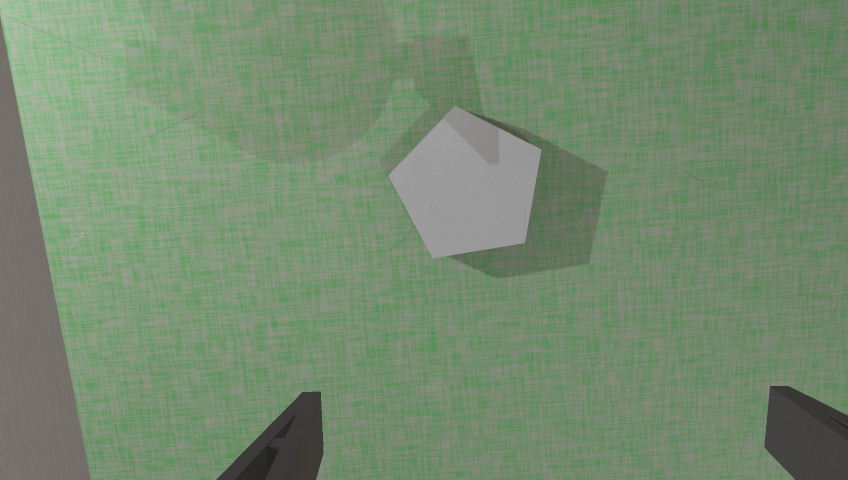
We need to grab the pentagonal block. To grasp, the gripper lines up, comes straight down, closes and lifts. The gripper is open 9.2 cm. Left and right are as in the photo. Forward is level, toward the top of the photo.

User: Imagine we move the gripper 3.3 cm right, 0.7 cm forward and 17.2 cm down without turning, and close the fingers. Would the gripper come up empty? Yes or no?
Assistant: Yes

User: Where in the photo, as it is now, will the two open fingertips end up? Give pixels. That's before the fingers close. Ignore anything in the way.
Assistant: (450, 237) and (645, 234)

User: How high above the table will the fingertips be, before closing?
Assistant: 0.9 cm
